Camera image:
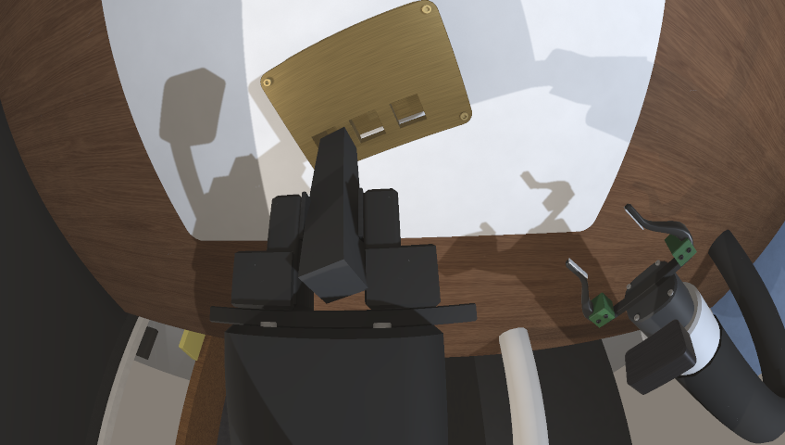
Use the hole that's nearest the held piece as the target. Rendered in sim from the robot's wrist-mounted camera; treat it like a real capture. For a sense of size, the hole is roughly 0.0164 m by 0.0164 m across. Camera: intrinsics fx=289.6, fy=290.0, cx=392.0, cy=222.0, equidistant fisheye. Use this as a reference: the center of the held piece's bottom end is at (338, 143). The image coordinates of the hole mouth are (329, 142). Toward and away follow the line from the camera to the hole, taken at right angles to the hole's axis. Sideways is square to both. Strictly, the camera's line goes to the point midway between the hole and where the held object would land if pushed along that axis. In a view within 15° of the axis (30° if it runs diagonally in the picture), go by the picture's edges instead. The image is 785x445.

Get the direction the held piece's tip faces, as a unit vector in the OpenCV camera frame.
[-0.14, -0.63, 0.76]
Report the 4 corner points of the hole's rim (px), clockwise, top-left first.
(311, 137), (335, 126), (347, 148), (324, 158)
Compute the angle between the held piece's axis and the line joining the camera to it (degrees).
24
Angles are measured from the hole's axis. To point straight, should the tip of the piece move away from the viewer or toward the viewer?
toward
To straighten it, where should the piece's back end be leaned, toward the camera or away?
It should be leaned away from the camera.
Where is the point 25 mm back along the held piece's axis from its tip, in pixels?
(337, 163)
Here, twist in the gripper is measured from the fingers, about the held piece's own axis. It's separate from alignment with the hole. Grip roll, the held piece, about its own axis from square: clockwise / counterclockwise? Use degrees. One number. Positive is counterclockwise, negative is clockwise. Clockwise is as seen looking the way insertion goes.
+21
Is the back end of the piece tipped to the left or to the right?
right
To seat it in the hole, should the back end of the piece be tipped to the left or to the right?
left
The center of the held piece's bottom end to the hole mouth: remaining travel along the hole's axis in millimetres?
7 mm
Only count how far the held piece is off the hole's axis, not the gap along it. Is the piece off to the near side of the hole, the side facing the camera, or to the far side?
near
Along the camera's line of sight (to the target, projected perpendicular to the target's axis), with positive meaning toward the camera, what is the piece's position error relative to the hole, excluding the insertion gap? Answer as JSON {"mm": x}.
{"mm": 5}
